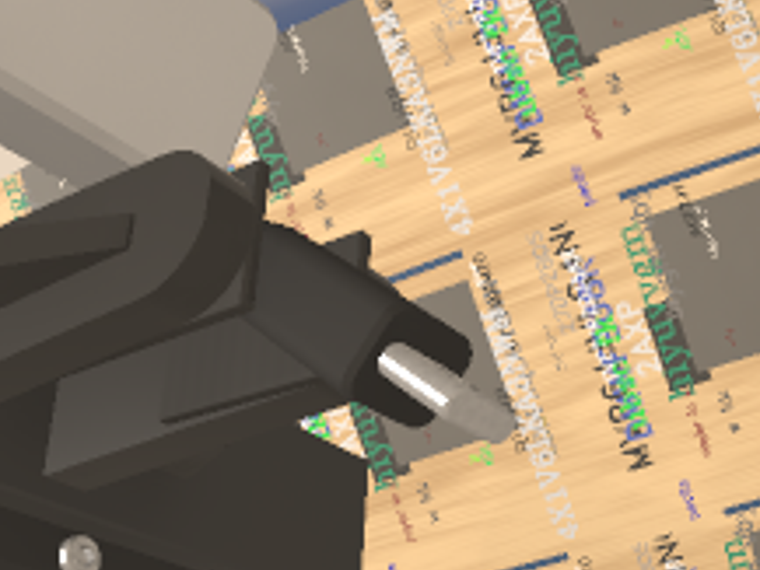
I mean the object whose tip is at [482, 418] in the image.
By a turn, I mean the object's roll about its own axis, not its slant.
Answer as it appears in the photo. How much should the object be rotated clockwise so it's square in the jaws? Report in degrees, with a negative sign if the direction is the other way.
1
